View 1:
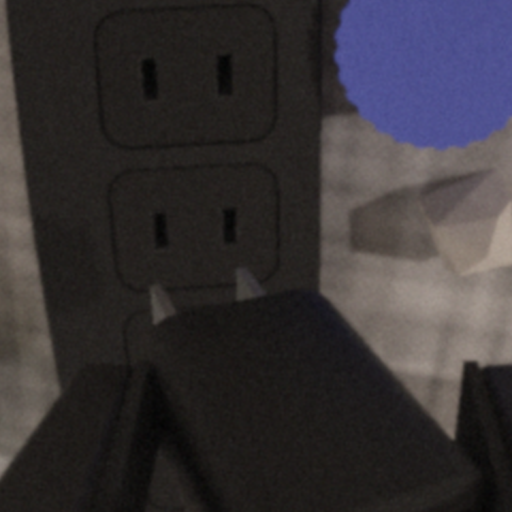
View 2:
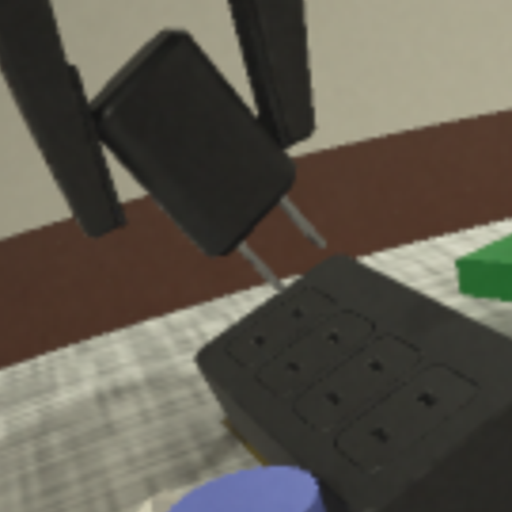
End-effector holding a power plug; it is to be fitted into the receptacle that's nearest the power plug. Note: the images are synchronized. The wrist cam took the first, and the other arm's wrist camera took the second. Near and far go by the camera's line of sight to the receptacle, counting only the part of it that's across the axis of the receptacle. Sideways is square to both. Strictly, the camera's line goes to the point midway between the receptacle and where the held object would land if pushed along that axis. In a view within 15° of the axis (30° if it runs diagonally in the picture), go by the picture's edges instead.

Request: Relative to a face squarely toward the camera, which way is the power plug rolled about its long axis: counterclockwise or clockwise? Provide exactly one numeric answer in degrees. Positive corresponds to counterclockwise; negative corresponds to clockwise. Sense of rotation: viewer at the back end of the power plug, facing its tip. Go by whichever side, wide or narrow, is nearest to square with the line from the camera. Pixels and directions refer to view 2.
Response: 6
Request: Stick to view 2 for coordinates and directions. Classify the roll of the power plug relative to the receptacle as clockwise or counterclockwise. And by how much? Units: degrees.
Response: 0°
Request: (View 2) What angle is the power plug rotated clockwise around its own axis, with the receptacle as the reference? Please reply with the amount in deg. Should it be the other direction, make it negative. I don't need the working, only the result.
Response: 0
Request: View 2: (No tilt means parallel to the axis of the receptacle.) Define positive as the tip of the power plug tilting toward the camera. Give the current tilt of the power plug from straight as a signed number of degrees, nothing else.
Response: -3
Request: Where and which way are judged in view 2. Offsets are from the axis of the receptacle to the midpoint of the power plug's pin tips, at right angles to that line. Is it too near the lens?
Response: Yes
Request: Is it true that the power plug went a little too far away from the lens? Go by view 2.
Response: No
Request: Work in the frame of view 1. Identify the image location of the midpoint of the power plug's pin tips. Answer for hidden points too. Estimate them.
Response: (199, 294)
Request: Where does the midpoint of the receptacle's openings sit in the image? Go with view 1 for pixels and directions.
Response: (195, 229)
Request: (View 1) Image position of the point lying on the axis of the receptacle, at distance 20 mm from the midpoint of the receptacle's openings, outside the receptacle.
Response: (198, 282)
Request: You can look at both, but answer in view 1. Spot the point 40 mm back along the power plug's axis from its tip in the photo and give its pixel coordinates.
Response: (307, 468)
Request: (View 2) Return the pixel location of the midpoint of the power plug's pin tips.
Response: (300, 266)
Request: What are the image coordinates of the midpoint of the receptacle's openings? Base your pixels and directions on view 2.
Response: (355, 380)
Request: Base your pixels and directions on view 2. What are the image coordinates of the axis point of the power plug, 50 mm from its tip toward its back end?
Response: (152, 97)
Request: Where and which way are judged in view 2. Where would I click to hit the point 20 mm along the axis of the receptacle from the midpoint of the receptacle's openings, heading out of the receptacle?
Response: (317, 308)
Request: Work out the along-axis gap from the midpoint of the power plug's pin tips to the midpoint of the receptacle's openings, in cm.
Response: 3.22 cm
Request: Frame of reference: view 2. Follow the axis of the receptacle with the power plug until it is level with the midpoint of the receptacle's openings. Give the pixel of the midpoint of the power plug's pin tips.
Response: (363, 386)
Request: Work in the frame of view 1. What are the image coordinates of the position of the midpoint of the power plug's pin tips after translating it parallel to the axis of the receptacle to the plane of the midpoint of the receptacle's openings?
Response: (193, 205)
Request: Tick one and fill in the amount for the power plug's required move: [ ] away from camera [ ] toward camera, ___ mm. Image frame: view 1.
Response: Away from camera, 4.8 mm
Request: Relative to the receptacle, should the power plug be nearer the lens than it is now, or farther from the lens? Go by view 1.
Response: Farther
